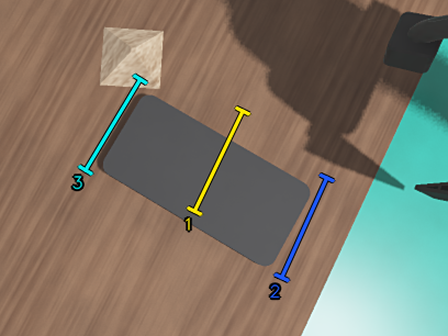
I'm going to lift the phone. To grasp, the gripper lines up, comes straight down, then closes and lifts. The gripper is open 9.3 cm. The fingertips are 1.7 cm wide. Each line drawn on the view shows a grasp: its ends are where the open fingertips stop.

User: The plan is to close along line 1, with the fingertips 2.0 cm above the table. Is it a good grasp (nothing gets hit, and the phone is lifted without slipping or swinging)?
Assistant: No.
